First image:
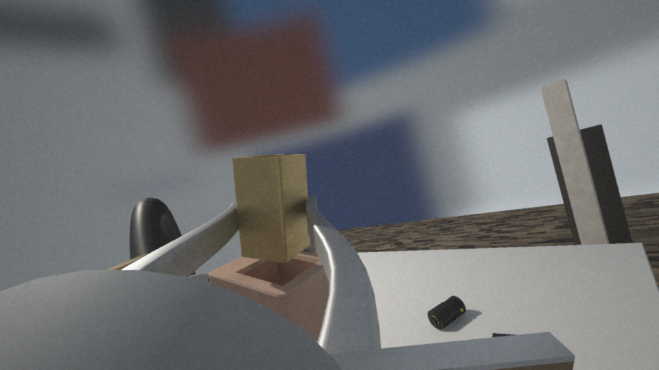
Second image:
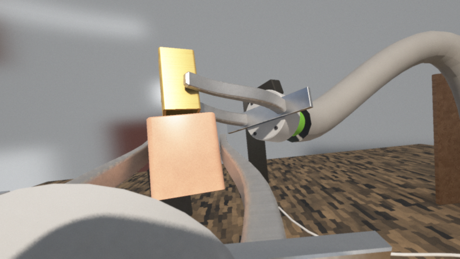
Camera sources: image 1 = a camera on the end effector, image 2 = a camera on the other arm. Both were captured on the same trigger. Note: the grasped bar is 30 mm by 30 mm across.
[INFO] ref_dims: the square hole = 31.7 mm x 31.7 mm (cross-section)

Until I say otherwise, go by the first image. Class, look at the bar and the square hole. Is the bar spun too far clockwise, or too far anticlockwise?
anticlockwise

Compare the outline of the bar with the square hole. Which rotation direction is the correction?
Clockwise

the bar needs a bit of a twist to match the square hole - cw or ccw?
cw

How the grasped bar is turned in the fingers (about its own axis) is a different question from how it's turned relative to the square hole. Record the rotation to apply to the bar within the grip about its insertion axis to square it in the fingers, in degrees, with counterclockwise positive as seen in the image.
+24°

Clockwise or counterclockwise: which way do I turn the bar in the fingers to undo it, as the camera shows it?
counterclockwise
